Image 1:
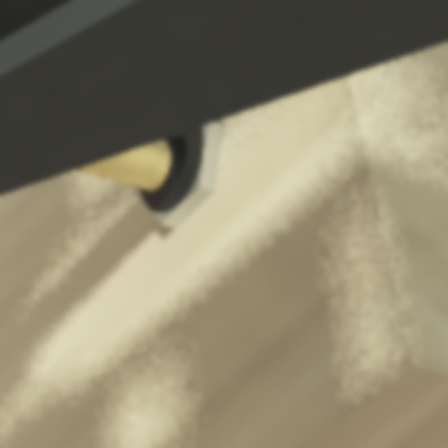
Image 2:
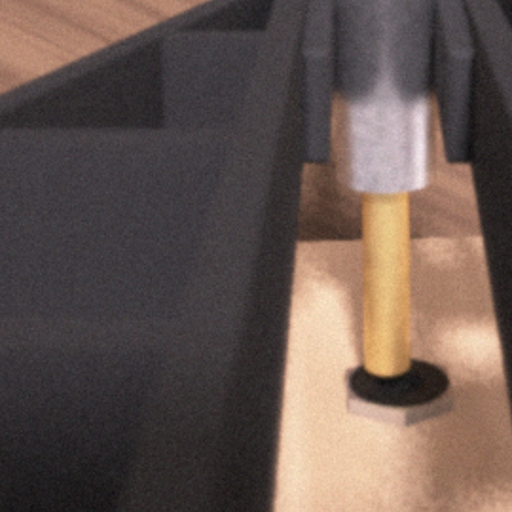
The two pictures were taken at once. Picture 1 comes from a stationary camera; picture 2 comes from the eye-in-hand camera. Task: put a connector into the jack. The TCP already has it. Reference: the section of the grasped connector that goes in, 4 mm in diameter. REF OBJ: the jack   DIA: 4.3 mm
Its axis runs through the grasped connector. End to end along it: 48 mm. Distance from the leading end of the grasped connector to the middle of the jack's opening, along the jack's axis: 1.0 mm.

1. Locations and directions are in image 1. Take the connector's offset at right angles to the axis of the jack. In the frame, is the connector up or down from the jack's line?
It's down from the line in the frame.
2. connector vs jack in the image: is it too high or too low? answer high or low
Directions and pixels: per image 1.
low
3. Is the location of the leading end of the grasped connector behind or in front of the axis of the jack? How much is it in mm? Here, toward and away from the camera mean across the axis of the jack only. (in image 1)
in front, 1 mm
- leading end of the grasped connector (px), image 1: (161, 166)
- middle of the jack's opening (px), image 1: (171, 158)
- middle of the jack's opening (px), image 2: (398, 381)
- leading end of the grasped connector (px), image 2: (387, 370)
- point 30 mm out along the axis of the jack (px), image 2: (401, 52)
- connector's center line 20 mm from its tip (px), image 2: (385, 153)
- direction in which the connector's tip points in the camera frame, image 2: [0.01, 0.97, 0.25]
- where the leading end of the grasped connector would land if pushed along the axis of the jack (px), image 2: (387, 381)
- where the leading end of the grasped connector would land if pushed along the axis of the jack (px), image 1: (172, 169)
